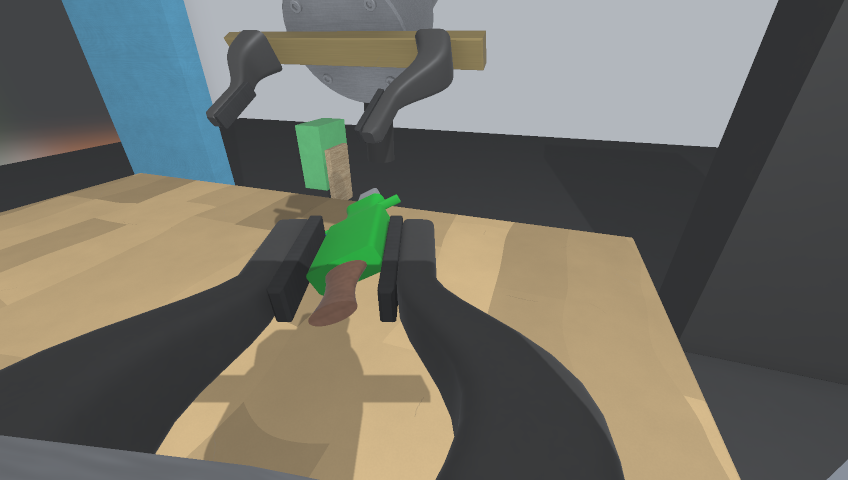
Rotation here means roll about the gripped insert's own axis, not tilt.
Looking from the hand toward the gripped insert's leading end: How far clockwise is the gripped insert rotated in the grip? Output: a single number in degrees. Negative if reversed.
-26

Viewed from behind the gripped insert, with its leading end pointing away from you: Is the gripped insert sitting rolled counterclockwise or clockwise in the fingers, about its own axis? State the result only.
Counterclockwise

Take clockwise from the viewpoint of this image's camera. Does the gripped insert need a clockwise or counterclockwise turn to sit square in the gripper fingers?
Clockwise

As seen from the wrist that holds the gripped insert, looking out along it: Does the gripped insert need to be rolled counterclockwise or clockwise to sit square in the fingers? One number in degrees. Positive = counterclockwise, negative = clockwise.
-26
